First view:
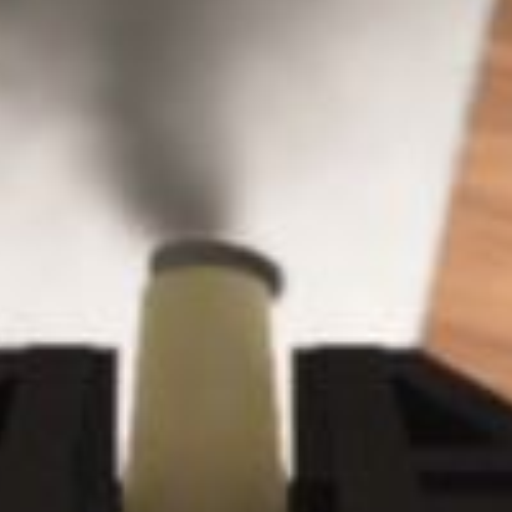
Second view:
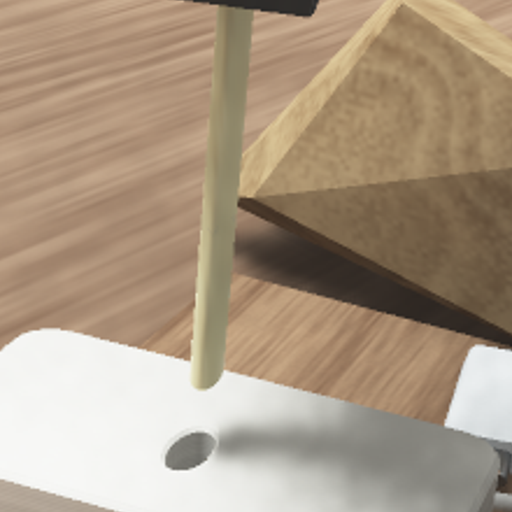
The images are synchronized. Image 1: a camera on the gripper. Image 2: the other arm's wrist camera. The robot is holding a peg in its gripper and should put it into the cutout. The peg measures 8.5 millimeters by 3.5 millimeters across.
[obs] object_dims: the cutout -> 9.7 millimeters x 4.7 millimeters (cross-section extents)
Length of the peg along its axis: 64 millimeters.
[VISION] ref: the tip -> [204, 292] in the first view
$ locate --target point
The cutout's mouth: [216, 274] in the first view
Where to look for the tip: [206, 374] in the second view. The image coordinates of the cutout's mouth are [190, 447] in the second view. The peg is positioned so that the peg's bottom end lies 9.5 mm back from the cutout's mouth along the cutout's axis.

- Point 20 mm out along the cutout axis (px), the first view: [217, 351]
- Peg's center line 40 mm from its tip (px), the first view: [204, 481]
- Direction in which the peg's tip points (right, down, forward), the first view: [0.00, -0.28, 0.96]
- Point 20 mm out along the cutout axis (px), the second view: [202, 291]
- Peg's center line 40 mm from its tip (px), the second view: [233, 31]
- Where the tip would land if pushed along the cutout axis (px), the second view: [201, 446]
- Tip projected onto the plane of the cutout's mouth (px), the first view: [204, 259]
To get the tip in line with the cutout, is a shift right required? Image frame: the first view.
Yes
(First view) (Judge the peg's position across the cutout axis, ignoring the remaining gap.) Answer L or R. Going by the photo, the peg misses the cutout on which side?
L
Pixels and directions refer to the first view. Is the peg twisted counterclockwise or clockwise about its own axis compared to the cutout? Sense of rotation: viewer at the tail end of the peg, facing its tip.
Counterclockwise
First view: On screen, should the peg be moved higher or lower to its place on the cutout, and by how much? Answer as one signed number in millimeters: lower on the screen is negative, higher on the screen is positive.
-1.1 mm
